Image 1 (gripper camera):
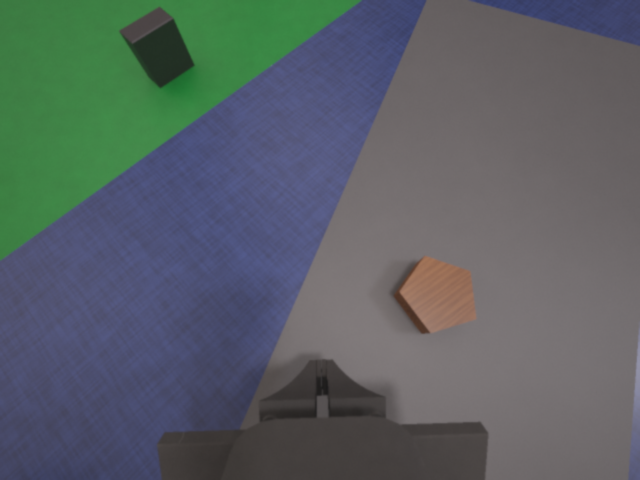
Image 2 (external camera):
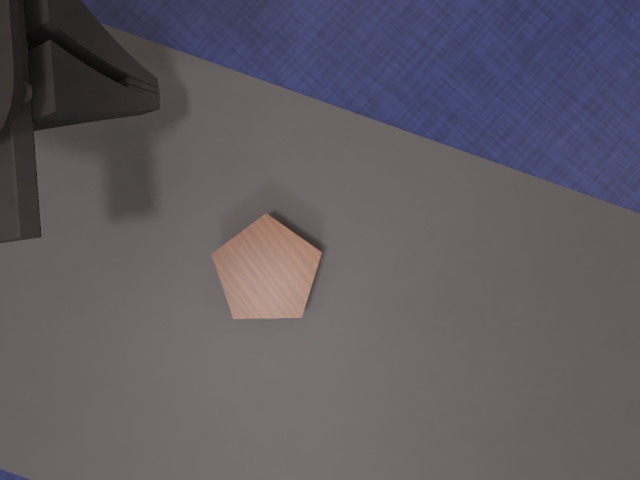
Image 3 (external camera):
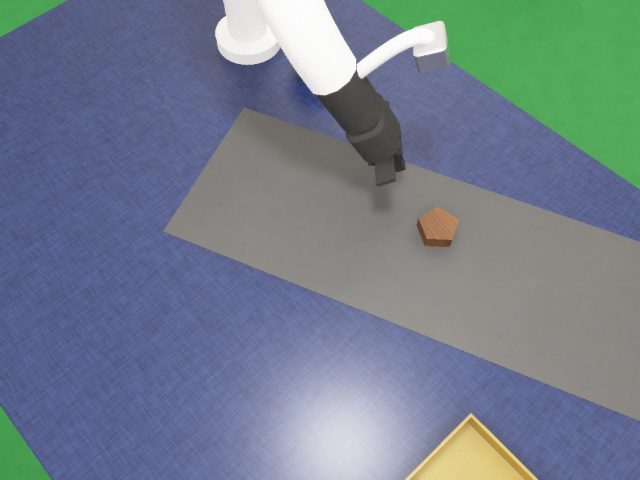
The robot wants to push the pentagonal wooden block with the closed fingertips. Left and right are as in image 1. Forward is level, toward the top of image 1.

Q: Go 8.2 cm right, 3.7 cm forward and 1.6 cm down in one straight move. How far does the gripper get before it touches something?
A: About 6.0 cm
